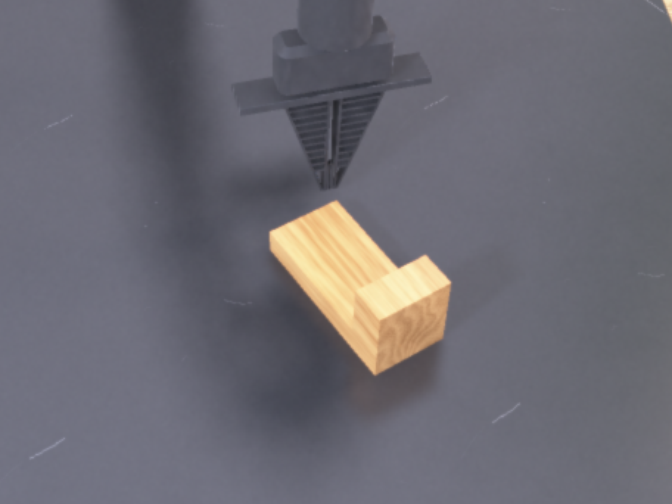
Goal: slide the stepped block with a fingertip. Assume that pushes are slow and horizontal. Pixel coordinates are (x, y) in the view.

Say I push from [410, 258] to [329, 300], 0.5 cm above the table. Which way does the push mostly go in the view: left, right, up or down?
left

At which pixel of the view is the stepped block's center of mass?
[369, 291]

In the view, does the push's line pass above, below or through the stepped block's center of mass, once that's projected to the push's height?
Above it

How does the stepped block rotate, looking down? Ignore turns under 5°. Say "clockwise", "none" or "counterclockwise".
counterclockwise
